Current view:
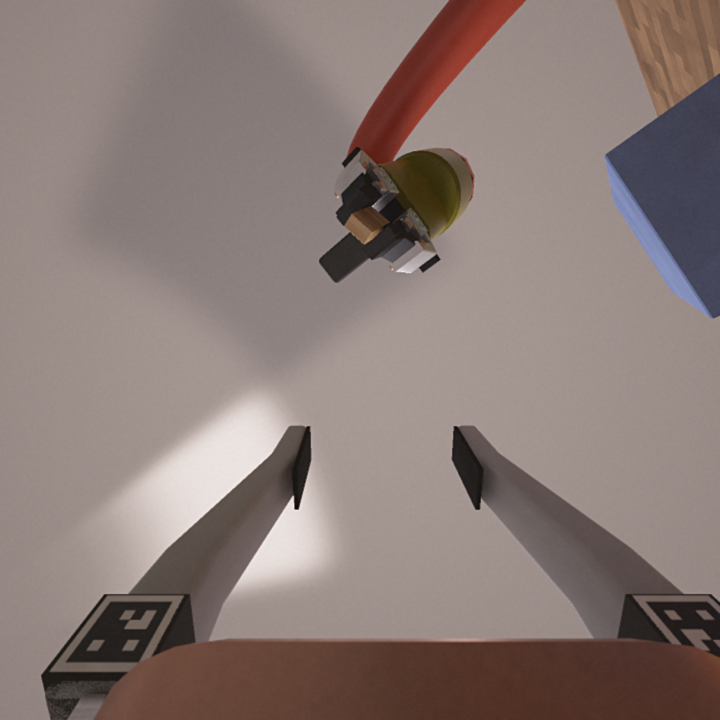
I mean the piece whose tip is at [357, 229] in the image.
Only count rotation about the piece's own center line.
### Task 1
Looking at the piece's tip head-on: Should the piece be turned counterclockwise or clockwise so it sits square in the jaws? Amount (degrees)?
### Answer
12° clockwise
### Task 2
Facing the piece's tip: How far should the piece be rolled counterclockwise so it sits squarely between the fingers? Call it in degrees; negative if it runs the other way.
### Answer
-12
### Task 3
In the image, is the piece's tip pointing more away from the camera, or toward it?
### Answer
toward
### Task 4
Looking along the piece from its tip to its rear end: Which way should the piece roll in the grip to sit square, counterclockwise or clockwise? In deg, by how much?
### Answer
12° clockwise
